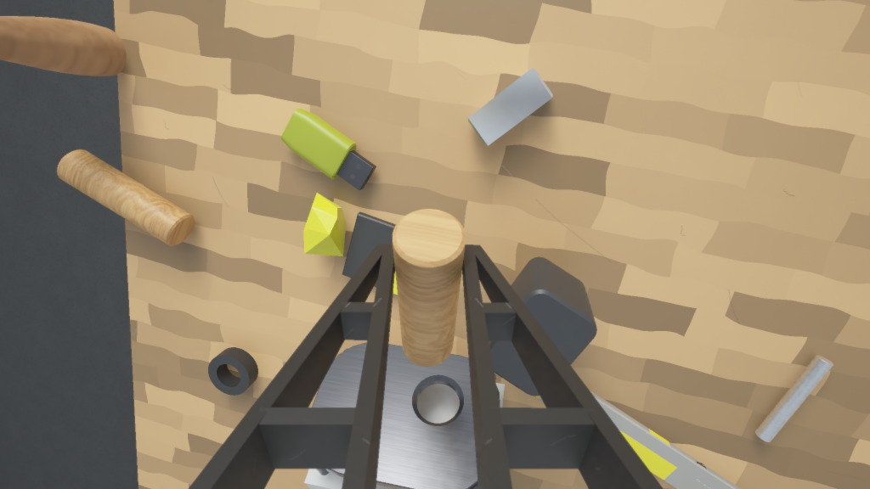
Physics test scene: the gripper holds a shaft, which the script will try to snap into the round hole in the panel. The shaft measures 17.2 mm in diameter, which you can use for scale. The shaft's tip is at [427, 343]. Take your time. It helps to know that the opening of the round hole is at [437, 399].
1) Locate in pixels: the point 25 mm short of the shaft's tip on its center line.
[428, 308]

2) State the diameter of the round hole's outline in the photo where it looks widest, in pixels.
44 px

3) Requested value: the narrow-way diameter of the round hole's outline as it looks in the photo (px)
42 px

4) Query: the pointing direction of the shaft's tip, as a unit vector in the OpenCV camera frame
[-0.02, 0.59, 0.81]

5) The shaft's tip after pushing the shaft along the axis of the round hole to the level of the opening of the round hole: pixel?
[434, 393]

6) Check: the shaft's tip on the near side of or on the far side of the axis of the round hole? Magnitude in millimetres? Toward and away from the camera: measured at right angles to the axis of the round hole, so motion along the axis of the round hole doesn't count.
far side, 2.9 mm

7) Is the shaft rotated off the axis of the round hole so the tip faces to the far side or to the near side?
far side

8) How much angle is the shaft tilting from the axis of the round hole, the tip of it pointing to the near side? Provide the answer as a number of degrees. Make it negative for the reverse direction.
-4

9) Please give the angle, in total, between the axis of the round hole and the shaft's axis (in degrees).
6°
